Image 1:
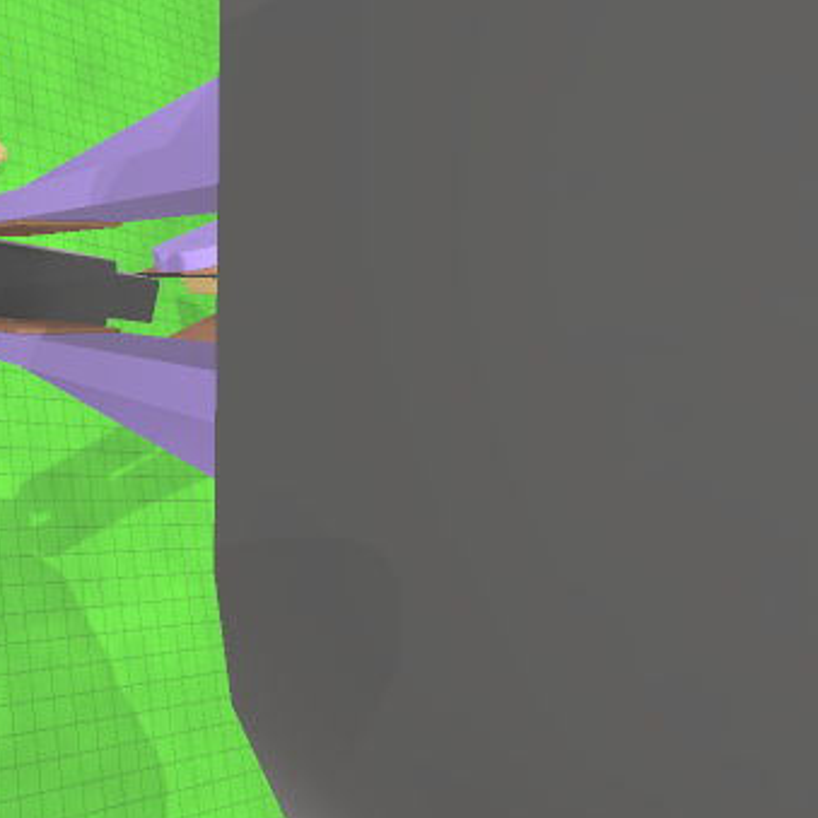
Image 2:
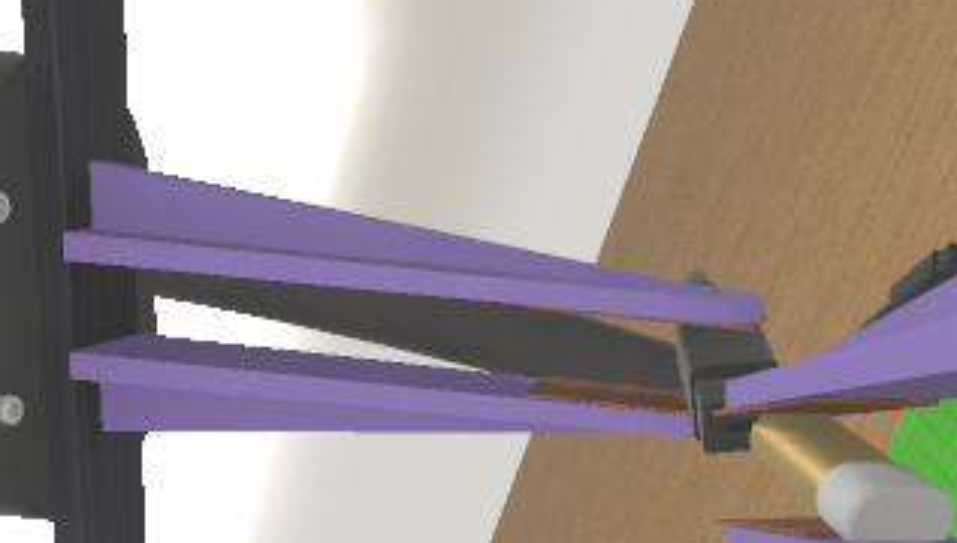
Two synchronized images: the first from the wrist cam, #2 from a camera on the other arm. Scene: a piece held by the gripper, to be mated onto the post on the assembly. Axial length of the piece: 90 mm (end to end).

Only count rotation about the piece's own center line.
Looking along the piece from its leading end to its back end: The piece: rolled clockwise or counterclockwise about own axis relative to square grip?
Counterclockwise
